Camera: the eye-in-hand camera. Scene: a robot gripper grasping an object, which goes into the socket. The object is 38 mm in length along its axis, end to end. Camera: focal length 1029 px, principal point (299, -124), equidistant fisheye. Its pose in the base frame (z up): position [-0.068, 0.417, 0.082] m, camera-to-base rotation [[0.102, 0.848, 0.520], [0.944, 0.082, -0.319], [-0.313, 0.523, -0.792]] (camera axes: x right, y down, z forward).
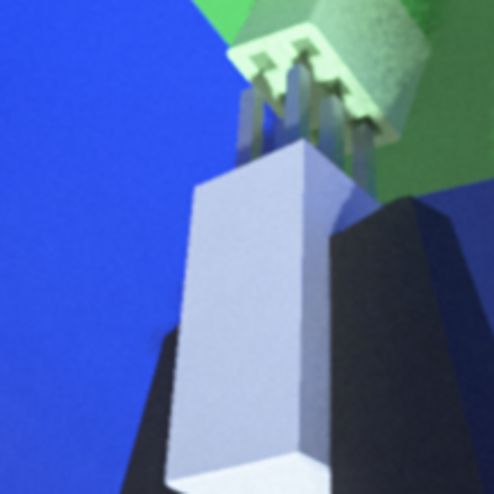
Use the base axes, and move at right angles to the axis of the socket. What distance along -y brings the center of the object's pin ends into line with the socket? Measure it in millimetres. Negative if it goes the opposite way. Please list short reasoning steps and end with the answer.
Move right ≈ -0.2 mm, along [0.38, 0.93, 0.00]
Move to the far side ≈ -0.1 mm, along [0.93, -0.38, 0.00]
y: -0.2 × 0.93 + -0.1 × -0.38 = -0.1 mm
Final answer: 0.1
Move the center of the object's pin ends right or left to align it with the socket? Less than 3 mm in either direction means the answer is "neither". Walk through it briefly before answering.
Tip at (308, 112), socket at (313, 96)
Gap along the axis ≈ 2.0 mm
Pushed straight in, it lands at (315, 97)
Its miss has a component of 2.3 px right
Scale that way ≈ 10.7 px/mm
Offset = 2.3 / 10.7 = 0.2 mm
Final answer: neither
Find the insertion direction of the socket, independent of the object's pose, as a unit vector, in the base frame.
[0.00, 0.00, -1.00]
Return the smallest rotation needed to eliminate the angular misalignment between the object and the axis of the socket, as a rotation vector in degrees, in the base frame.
[17, -4, 0]
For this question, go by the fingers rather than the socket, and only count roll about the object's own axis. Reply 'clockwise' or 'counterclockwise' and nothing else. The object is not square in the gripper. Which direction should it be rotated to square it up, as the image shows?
counterclockwise
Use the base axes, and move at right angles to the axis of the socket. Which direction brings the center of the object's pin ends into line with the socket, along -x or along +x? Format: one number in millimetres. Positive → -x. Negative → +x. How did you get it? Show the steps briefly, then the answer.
Move right ≈ -0.2 mm, along [0.38, 0.93, 0.00]
Move to the far side ≈ -0.1 mm, along [0.93, -0.38, 0.00]
x: -0.2 × 0.38 + -0.1 × 0.93 = -0.2 mm
Final answer: 0.2
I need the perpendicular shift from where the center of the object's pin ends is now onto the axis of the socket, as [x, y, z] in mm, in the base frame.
[-0.2, -0.2, 0.0]
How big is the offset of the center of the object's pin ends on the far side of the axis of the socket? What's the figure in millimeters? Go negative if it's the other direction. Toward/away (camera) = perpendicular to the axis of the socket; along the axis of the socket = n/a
0.1
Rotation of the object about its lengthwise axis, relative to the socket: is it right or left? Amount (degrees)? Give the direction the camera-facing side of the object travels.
0 deg
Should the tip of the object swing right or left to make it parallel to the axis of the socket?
right
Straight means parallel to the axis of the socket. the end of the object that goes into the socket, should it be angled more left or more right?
right
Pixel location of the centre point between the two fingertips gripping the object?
(294, 275)
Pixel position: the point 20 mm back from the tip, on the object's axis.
(306, 298)
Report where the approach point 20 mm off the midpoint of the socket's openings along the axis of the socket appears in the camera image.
(238, 261)
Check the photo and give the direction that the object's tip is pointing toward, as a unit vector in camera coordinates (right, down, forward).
[0.02, -0.58, 0.81]
